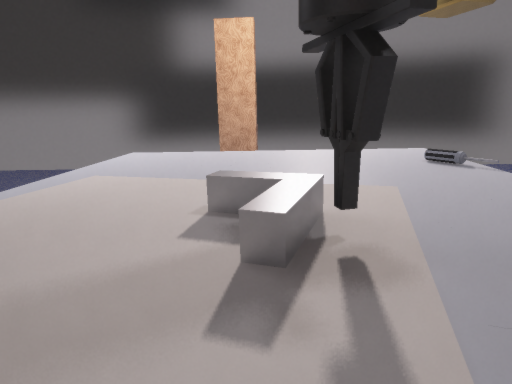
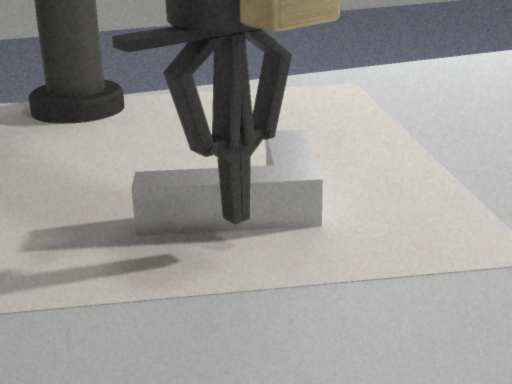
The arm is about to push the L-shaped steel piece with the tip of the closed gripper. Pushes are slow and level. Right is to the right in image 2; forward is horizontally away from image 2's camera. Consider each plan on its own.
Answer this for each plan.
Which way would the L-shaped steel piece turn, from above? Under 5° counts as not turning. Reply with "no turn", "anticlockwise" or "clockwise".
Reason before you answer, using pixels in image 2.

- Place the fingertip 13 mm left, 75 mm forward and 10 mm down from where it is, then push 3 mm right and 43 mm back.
Center of mass: [252, 186]
Path: [220, 183] to [222, 210]
Looking along the push, its line passes 21 mm right of the center of mass.
Pushing on the right turns it counterclockwise.
Answer: anticlockwise

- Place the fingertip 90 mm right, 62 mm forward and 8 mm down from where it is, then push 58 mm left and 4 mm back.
Center of mass: [252, 186]
Path: [374, 186] to [287, 190]
The line of the push goes through the center of mass.
That leaves almost no lever to turn it.
Answer: no turn
